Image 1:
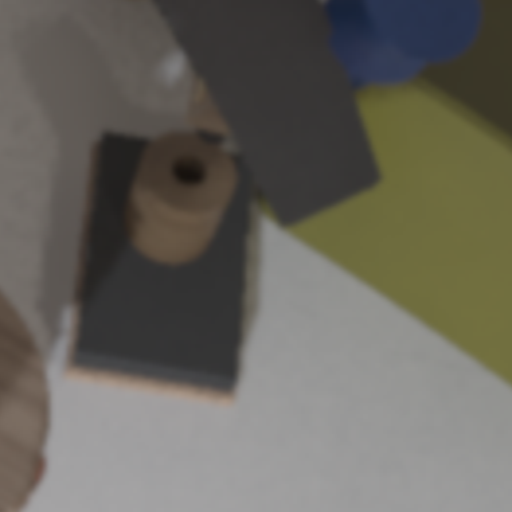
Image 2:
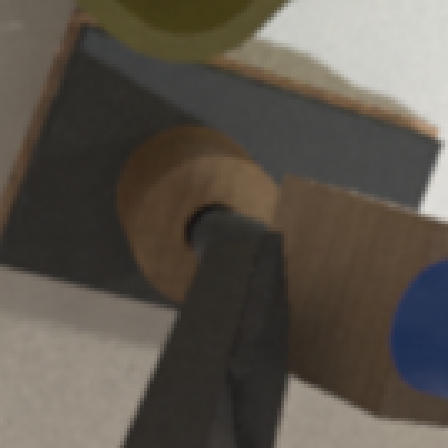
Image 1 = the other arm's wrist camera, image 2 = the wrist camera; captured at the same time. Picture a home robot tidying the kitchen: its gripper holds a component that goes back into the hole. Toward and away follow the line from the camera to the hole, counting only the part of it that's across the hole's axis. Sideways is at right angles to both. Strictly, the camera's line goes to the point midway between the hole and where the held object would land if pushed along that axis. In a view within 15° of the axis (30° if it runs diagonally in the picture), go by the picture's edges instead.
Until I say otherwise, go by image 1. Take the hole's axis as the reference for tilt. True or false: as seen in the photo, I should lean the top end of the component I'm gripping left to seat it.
True
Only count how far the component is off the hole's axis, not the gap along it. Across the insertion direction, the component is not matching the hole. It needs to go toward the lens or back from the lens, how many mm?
Toward the lens, 2.6 mm.
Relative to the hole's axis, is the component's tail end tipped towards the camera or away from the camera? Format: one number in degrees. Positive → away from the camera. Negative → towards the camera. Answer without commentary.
-18
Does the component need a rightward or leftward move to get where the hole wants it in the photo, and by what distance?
Leftward, 1.1 mm
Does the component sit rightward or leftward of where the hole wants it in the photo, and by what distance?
Rightward, 1.1 mm
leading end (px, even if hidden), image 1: [211, 128]
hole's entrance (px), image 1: [188, 170]
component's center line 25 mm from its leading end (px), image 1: [257, 100]
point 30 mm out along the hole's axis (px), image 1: [223, 81]
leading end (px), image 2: [215, 236]
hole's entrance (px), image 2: [213, 231]
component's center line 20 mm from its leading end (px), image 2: [319, 276]
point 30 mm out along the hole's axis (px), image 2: [261, 303]
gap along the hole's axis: 11.8 mm
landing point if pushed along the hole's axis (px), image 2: [199, 212]
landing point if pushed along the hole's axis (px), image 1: [198, 161]
